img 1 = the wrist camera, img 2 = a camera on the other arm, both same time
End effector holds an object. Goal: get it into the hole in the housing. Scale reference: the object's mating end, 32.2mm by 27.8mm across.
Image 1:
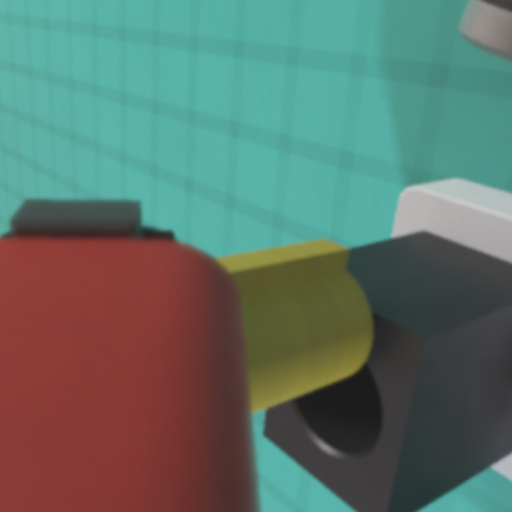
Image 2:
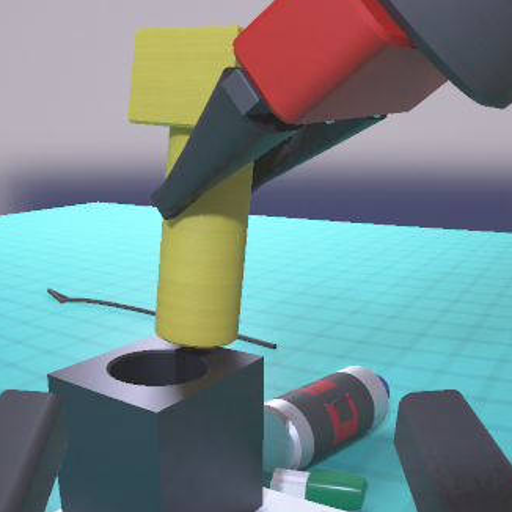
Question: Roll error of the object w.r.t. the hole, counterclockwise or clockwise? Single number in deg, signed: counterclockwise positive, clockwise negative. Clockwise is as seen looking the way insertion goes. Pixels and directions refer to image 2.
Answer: 1
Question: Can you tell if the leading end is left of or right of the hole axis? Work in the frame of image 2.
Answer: Right
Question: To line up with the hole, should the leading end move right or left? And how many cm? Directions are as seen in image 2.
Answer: 1.24 cm left
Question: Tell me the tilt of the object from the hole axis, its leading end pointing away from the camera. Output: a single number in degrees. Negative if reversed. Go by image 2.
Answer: -1
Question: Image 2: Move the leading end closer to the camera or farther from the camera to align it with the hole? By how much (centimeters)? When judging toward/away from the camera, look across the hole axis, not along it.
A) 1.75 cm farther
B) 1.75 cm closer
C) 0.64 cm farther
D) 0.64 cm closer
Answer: B
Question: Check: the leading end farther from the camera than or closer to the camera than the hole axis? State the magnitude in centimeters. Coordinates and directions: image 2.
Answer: 1.75 cm farther
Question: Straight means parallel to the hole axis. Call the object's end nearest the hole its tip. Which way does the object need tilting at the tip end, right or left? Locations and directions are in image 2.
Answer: Right
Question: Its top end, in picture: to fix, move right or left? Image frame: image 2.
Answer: left
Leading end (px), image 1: (325, 318)
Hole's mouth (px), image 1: (330, 395)
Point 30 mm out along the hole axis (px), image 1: (233, 435)
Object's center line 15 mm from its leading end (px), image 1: (279, 332)
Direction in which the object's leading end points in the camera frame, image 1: [0.76, -0.16, 0.63]
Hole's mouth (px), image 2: (158, 366)
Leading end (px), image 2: (196, 335)
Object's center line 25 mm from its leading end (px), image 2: (201, 262)
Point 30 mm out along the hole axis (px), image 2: (155, 272)
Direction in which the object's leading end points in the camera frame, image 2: [-0.09, 1.00, 0.04]
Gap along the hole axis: 0.42 cm
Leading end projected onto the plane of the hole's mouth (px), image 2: (196, 347)
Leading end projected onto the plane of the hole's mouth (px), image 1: (337, 314)
